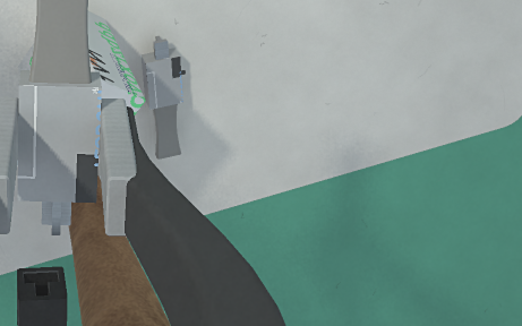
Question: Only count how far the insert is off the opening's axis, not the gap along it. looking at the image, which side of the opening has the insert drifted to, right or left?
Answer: right
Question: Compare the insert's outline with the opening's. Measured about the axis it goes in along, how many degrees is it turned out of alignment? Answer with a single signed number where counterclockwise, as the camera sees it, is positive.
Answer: -5 degrees
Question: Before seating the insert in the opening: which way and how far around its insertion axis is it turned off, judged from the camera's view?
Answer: clockwise 5°
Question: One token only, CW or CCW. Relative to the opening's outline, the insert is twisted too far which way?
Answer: CW
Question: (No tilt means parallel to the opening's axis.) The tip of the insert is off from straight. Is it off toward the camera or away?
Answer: toward
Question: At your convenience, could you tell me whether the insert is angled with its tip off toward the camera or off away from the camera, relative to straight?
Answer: Toward
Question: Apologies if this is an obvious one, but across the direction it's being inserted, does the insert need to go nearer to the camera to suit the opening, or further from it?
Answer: nearer
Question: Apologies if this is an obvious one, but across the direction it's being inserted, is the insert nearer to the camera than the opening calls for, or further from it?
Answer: further
